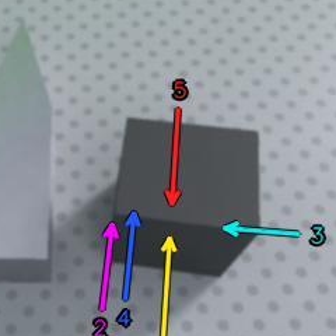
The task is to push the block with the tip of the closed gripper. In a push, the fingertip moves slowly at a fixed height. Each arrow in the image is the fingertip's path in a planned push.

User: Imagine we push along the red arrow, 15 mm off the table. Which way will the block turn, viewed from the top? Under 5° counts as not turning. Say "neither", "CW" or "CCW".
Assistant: neither
